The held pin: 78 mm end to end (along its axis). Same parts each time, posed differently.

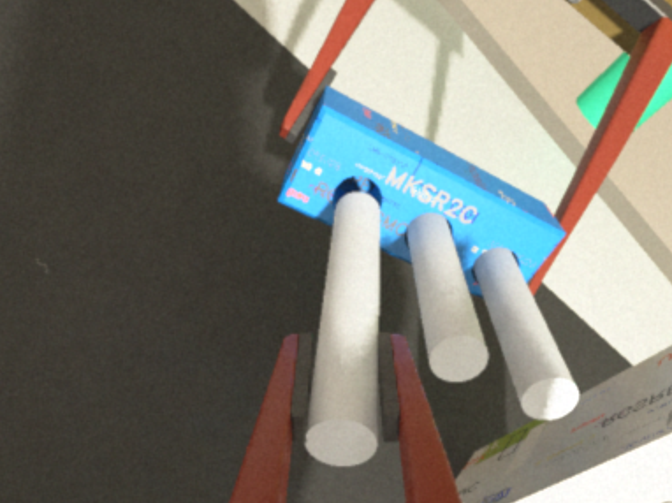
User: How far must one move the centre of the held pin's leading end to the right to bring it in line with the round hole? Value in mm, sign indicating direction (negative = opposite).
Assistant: 0.0

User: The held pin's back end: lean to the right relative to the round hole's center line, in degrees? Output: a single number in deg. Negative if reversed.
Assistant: -2

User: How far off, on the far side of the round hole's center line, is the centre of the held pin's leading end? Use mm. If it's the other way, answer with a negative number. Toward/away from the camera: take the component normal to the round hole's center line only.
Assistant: 0.7
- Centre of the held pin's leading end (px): (357, 212)

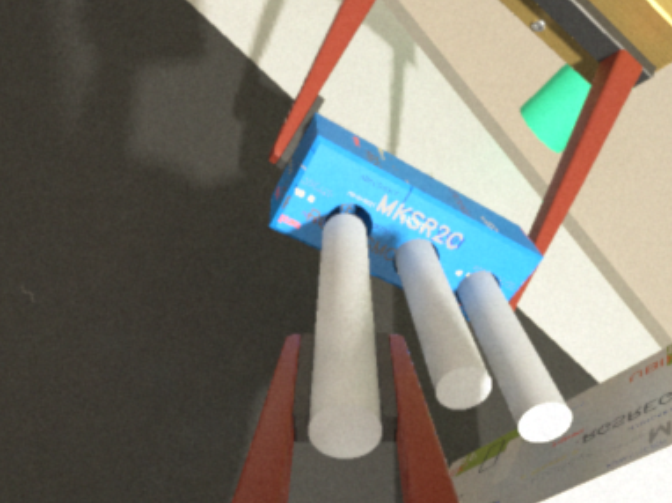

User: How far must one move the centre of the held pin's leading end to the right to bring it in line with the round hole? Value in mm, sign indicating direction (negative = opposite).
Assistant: 1.4

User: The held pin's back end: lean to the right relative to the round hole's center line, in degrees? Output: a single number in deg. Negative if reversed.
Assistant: -4

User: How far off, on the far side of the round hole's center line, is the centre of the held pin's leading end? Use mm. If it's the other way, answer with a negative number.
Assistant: -0.4
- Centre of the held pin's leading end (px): (344, 234)

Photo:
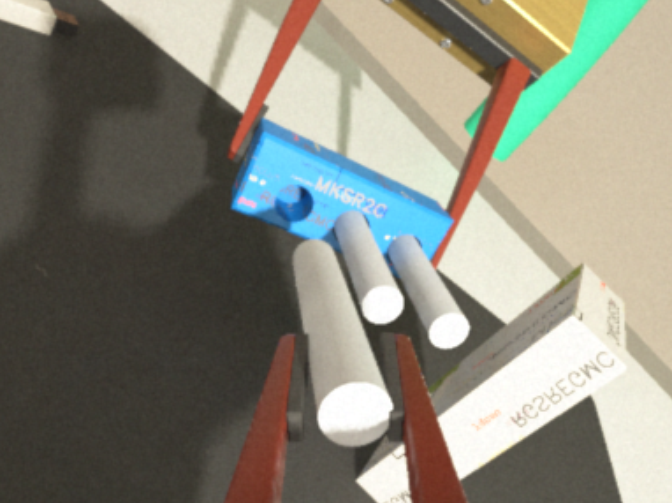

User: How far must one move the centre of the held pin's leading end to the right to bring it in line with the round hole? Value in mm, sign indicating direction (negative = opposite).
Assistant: -2.2

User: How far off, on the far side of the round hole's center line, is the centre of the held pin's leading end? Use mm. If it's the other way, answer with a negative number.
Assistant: -1.4
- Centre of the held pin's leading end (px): (313, 259)

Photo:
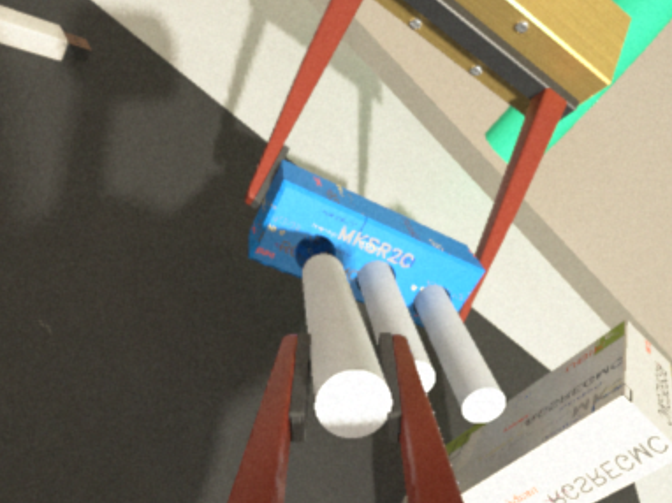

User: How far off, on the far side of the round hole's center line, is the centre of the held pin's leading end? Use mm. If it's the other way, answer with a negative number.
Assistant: -6.7
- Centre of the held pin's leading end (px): (323, 274)

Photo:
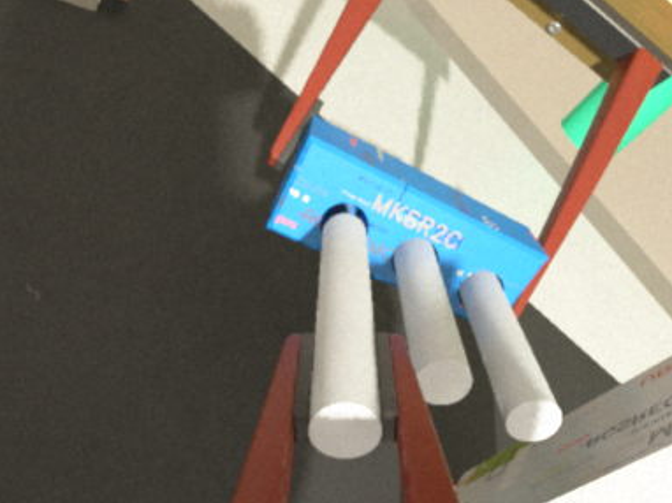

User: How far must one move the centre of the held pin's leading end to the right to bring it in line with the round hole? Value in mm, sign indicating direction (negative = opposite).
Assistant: 0.0

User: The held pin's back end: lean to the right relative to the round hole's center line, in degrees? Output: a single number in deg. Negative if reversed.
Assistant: 0

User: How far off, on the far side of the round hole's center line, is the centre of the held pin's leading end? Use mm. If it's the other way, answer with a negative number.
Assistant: 0.0
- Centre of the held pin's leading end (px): (344, 234)

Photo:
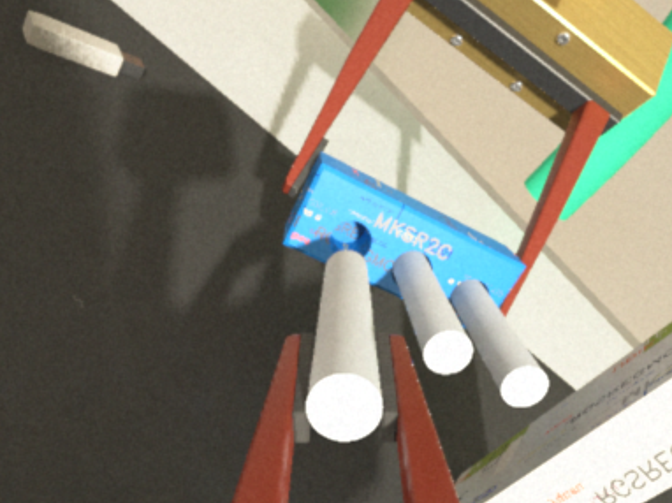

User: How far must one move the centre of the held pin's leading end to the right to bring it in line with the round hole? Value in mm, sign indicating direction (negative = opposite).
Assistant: 2.8

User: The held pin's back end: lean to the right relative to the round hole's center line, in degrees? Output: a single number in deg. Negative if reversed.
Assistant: -2

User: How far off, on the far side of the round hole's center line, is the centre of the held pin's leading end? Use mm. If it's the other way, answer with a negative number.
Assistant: -1.0
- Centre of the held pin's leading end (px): (346, 270)

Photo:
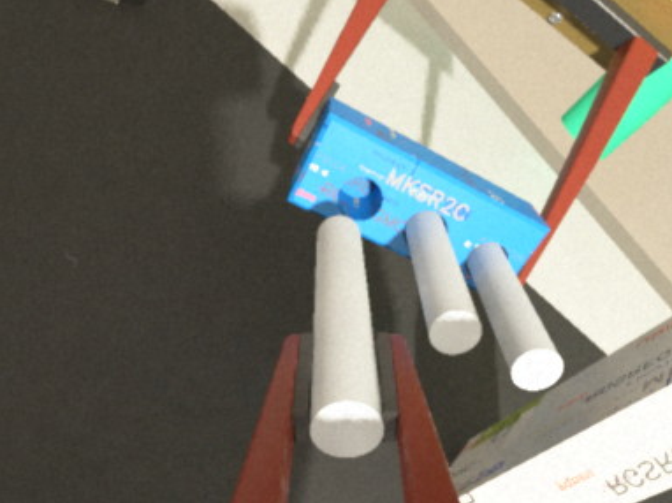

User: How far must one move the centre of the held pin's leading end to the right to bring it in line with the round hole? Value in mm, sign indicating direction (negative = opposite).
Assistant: 6.3

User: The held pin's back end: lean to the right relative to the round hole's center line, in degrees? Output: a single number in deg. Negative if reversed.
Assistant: 1

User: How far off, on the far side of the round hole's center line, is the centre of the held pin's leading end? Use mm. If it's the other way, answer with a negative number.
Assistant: 2.4
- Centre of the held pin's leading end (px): (338, 236)

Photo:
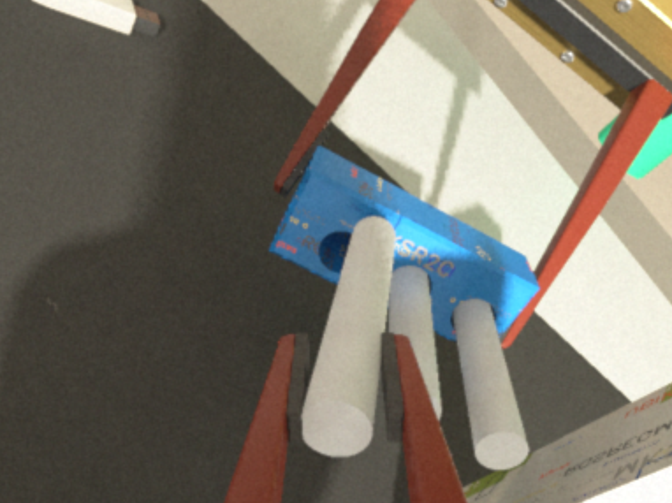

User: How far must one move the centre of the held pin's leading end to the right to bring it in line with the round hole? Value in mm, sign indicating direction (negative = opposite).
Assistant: -8.5

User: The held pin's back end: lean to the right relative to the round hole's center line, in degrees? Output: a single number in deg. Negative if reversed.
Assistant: -3

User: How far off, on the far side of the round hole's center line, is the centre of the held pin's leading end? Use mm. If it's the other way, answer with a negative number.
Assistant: -10.2
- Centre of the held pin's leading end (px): (374, 237)
